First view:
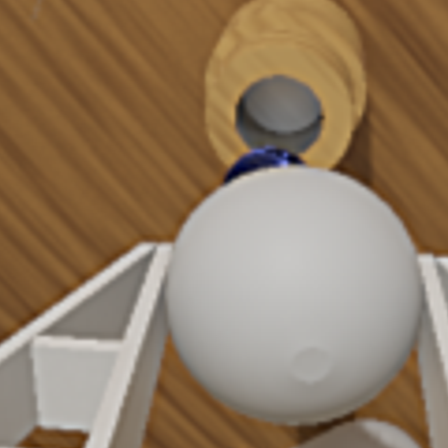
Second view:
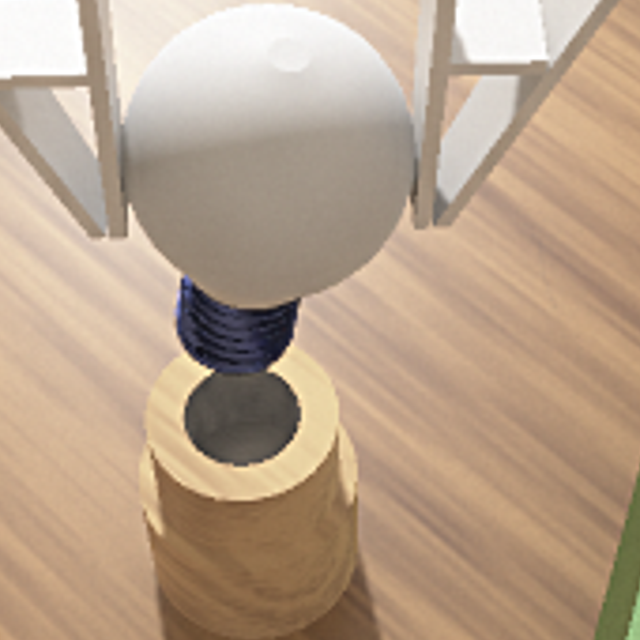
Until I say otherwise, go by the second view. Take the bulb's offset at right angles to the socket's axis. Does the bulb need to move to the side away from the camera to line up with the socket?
Yes

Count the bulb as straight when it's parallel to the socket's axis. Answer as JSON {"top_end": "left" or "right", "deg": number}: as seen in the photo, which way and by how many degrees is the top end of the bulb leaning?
{"top_end": "right", "deg": 10}

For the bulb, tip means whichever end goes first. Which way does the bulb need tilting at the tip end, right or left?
Right

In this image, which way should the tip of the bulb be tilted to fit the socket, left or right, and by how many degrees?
Right, 10 degrees
